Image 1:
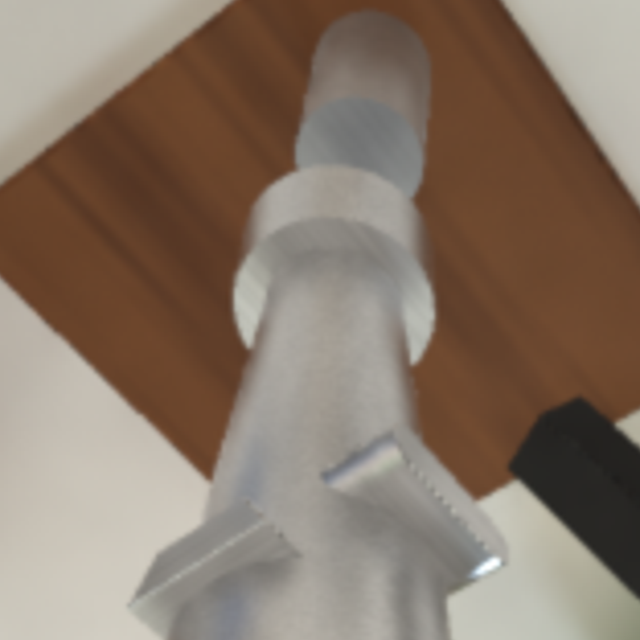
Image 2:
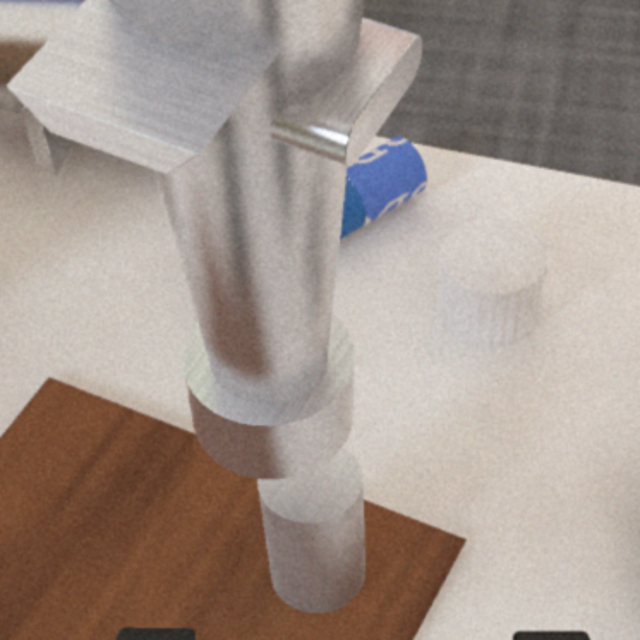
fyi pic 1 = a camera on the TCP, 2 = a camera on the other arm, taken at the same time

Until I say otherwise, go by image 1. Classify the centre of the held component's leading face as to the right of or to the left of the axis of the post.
left
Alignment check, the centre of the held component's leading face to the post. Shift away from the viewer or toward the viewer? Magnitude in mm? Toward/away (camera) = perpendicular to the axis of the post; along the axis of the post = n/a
3.7 mm toward
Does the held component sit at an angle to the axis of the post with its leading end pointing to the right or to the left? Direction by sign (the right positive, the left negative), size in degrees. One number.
-2.5
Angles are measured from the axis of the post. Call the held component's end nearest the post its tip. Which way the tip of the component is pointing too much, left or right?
It points too much to the left.
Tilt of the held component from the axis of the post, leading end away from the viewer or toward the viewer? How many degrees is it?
0.7° away
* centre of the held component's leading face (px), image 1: [338, 255]
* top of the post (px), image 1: [359, 160]
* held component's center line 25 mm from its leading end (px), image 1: [329, 391]
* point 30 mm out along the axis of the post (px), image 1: [337, 307]
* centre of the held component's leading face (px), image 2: [273, 413]
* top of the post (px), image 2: [310, 479]
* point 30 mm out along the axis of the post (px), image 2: [296, 319]
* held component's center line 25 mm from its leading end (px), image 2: [261, 269]
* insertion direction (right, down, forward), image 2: [0.03, 0.54, 0.84]
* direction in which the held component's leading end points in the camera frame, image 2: [0.00, 0.51, 0.86]
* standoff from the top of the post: 14.0 mm
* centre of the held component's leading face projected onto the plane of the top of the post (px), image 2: [281, 482]
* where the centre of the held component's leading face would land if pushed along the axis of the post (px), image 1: [348, 191]
